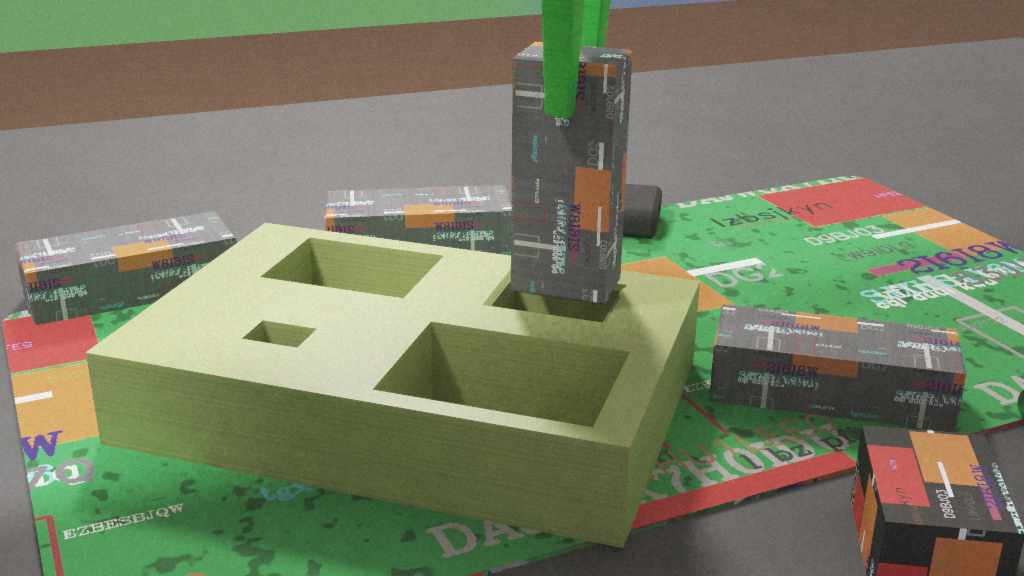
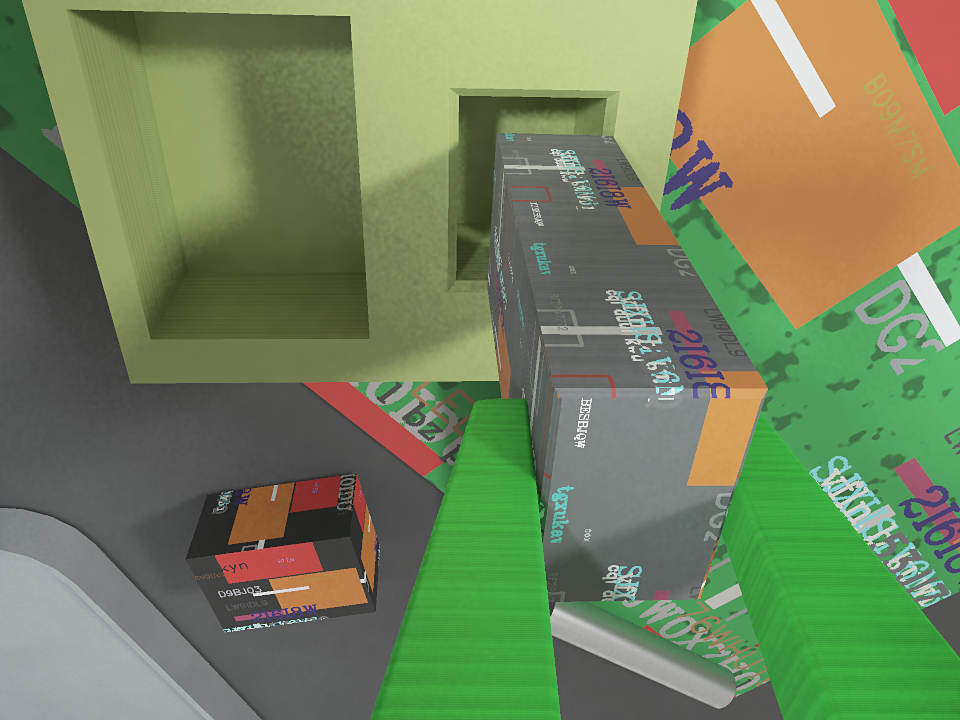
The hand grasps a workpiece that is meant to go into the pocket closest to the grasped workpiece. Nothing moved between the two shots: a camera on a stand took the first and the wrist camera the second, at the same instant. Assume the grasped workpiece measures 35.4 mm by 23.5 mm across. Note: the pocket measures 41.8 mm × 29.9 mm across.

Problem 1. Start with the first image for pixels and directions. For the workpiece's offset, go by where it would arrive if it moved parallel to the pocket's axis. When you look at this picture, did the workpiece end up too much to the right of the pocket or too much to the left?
right

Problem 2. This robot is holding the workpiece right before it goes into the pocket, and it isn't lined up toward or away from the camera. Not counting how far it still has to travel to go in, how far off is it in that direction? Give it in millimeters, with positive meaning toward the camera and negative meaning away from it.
-3.1 mm
